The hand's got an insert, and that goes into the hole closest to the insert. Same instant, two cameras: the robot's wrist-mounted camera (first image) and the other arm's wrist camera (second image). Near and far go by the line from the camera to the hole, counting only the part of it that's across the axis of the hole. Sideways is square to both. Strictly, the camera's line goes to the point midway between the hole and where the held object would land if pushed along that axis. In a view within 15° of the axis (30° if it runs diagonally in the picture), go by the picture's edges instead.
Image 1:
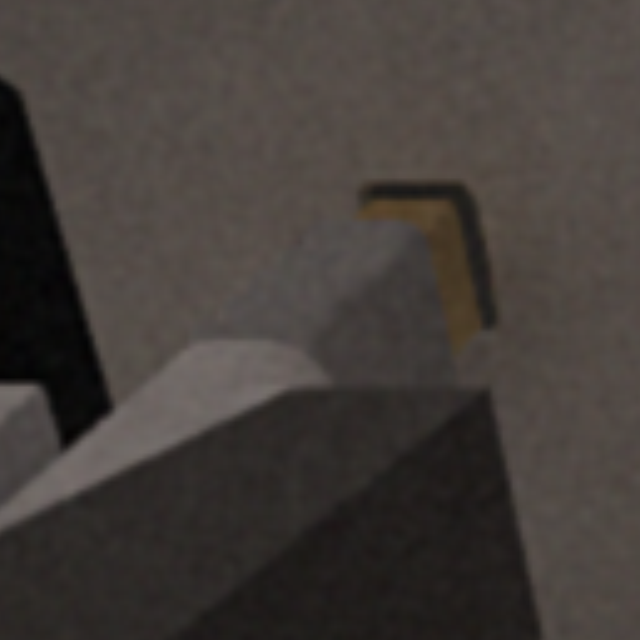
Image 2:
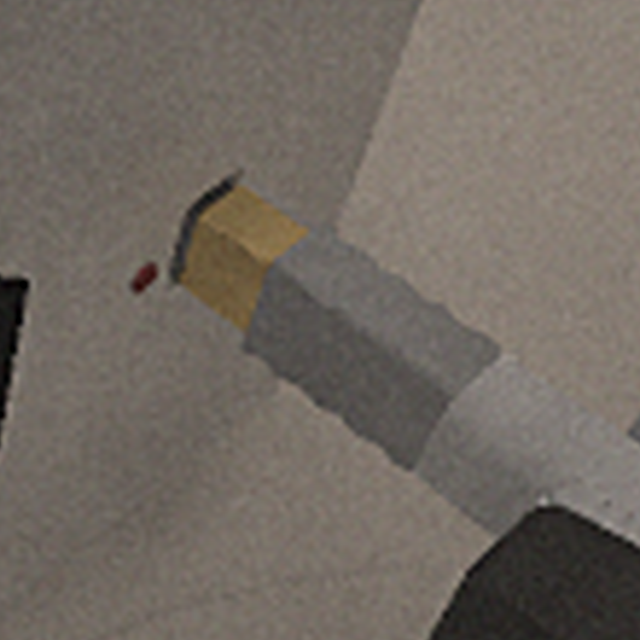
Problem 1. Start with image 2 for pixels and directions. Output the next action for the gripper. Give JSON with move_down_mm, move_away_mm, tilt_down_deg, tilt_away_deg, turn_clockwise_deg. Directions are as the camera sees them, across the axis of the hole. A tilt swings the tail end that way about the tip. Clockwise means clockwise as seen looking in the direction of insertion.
{"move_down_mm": 0.0, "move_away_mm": 0.0, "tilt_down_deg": 0, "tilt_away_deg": 0, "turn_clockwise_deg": 0}

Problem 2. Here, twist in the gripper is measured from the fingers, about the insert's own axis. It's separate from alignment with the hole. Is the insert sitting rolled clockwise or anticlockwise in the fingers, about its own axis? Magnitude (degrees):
0 deg
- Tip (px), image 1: (428, 264)
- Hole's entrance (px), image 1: (431, 260)
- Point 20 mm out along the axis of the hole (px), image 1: (249, 450)
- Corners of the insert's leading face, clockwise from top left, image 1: (371, 198), (456, 198), (483, 328), (400, 328)
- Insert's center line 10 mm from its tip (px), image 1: (343, 352)
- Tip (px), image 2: (208, 234)
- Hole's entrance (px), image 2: (203, 230)
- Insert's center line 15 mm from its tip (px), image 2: (414, 383)
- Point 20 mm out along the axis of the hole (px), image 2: (482, 431)
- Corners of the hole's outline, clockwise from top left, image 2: (189, 208), (242, 169), (216, 251), (166, 289)
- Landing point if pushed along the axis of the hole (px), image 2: (203, 230)
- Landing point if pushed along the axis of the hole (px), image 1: (431, 260)
